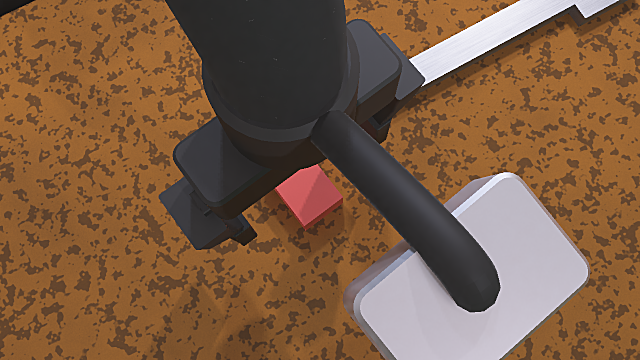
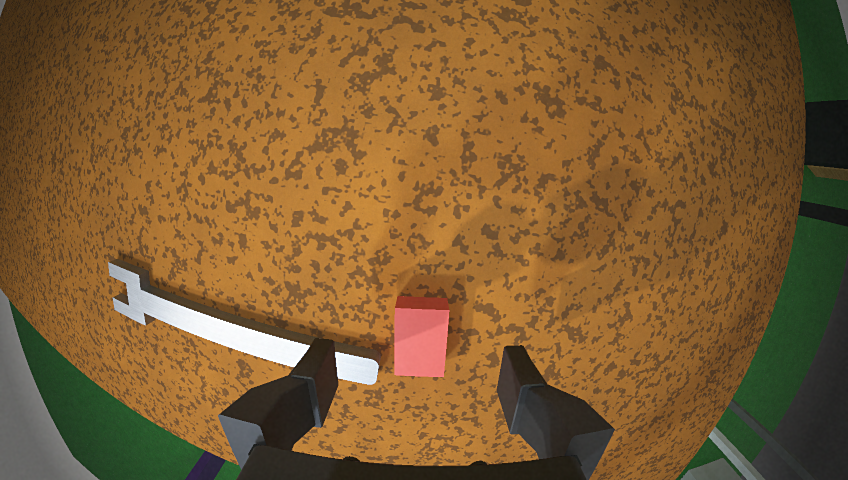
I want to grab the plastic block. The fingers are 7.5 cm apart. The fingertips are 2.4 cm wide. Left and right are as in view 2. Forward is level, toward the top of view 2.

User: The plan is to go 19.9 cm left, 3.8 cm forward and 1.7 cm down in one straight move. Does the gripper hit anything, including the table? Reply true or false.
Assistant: false
